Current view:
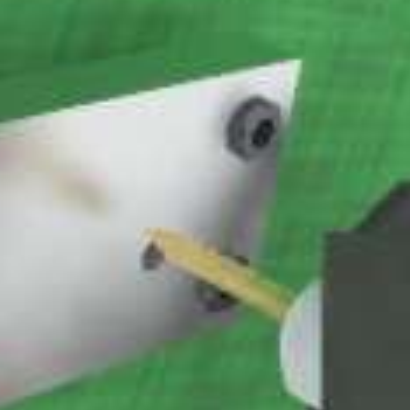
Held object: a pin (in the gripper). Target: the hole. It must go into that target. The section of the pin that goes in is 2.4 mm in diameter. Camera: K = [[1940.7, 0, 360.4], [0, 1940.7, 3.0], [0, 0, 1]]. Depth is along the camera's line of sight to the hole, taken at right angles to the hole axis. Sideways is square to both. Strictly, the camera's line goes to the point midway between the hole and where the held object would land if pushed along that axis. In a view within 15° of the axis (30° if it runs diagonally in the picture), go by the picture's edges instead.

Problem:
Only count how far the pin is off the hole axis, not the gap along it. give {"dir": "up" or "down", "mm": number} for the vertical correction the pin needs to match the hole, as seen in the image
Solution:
{"dir": "down", "mm": 1.4}

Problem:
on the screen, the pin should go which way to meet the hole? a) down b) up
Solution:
a

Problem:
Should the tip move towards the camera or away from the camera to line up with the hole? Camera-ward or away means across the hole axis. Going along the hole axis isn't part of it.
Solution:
Away

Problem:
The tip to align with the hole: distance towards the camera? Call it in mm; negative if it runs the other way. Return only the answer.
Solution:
-5.4

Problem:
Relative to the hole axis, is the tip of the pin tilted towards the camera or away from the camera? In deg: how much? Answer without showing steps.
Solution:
3° towards
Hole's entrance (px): (154, 254)
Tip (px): (144, 228)
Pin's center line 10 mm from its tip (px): (236, 279)
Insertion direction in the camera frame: [-0.75, -0.35, 0.55]
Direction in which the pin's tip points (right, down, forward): [-0.79, -0.35, 0.50]
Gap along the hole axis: 1.7 mm
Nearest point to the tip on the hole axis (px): (168, 262)
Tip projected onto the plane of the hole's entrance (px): (130, 220)
